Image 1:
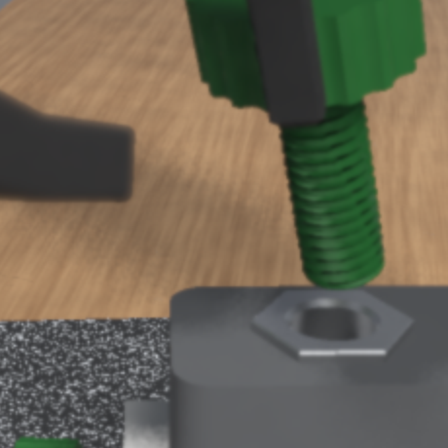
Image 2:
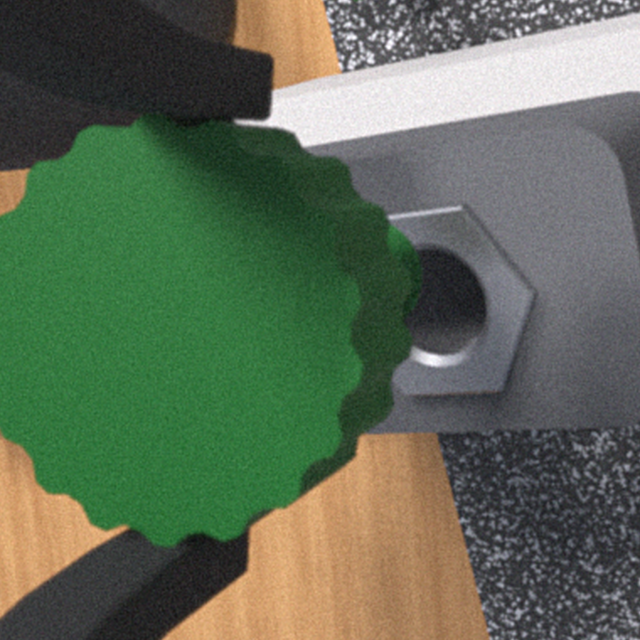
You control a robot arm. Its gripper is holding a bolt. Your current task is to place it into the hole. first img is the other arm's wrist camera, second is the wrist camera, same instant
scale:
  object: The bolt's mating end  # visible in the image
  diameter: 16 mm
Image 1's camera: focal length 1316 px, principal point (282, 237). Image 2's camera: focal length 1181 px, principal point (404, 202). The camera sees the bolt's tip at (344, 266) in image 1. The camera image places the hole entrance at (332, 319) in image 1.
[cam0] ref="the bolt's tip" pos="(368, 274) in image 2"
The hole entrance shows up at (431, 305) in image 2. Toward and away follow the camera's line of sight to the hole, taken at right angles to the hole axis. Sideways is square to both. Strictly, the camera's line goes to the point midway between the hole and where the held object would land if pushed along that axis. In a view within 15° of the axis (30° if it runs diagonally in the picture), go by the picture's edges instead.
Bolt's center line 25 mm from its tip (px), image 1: (326, 151)
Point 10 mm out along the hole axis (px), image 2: (401, 327)
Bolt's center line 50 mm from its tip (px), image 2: (201, 318)
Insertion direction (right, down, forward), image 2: [0.45, -0.23, 0.87]
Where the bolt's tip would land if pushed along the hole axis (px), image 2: (417, 245)
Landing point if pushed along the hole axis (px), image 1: (339, 340)
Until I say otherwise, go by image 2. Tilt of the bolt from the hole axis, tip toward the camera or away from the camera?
Away
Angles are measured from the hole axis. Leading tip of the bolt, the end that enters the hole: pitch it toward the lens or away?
Toward the lens
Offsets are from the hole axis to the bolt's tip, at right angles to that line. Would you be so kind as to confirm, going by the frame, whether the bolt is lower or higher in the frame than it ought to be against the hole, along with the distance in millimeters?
Higher, 8.5 mm
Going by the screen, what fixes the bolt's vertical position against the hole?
Bring it lower
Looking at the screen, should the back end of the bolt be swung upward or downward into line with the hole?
downward
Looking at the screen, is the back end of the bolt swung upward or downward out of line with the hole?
upward
